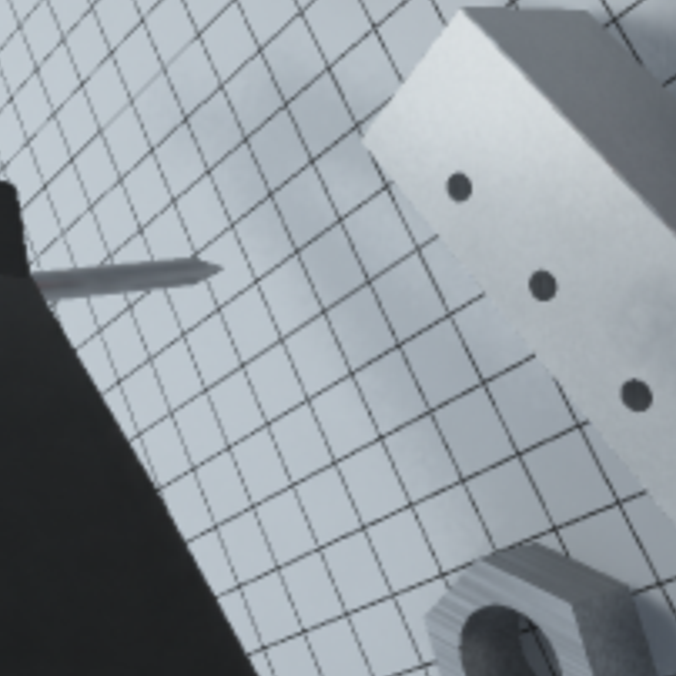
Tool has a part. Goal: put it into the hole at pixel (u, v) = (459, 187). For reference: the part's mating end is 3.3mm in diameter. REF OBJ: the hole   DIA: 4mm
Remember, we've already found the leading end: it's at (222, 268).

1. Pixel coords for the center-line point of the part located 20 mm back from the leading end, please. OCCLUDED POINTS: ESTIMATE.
(86, 282)
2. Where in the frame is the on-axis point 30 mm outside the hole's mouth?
(296, 198)
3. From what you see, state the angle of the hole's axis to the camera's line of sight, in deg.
38°
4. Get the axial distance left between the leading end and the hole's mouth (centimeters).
4.18 cm
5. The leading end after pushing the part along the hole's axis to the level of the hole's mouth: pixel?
(457, 244)
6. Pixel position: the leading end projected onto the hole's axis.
(223, 204)
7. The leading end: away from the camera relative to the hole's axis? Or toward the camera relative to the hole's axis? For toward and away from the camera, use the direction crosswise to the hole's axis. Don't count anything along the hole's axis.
away
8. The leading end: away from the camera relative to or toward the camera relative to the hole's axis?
away
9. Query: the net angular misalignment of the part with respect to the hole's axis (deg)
0°
